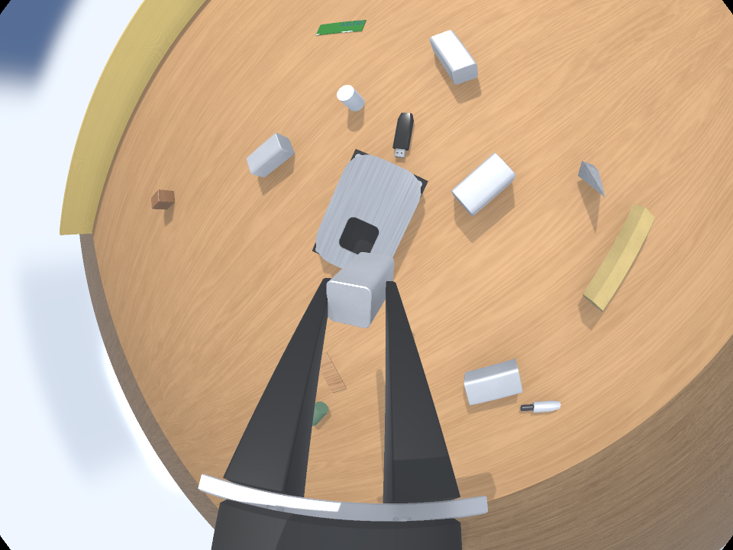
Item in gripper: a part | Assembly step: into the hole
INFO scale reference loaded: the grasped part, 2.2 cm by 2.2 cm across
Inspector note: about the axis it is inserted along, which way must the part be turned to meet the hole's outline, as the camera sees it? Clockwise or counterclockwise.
clockwise
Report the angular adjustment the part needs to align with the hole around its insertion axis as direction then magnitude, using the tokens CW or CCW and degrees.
CW 20.5
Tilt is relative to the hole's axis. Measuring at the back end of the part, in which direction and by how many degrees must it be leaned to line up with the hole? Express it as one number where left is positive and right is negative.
-14.7°
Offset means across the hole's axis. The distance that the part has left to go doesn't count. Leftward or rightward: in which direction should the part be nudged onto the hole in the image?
Leftward
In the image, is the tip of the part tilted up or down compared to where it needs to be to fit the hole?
up
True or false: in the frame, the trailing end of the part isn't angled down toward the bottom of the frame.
False
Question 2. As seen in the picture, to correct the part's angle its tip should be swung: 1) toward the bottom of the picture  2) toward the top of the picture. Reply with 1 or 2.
1
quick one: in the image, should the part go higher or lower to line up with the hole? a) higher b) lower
a
